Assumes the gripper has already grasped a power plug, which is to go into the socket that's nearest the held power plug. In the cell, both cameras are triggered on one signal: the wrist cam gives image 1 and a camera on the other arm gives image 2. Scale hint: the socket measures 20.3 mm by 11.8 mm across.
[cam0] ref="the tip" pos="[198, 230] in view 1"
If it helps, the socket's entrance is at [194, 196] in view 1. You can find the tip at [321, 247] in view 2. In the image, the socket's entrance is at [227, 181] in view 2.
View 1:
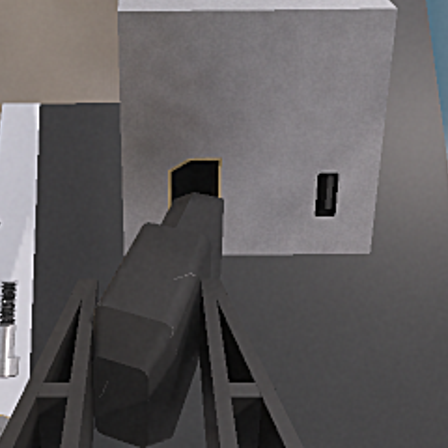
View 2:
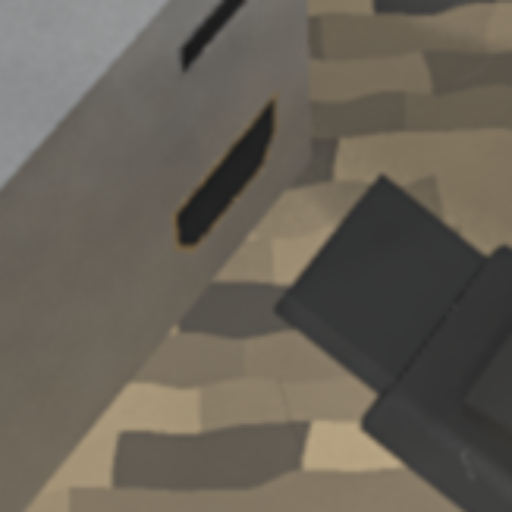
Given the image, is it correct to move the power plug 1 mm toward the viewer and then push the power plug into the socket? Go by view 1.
No. That move goes the wrong way. Tilt the power plug's back end 20 degrees to the right, pivoting on its tip. Shift the power plug 1 mm away from the viewer. Then slide it straight in.
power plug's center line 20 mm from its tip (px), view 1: [170, 291]
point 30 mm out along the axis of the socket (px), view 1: [203, 283]
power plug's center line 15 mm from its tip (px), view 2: [419, 324]
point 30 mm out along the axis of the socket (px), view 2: [433, 300]
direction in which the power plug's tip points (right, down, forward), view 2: [-0.78, -0.62, -0.01]
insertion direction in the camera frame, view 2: [-0.84, -0.47, 0.29]
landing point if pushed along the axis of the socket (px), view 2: [221, 188]
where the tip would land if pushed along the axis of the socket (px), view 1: [193, 191]
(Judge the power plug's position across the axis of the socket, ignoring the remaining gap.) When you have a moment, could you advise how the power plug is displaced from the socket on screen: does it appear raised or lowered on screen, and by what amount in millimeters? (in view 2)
Lowered, 1 mm
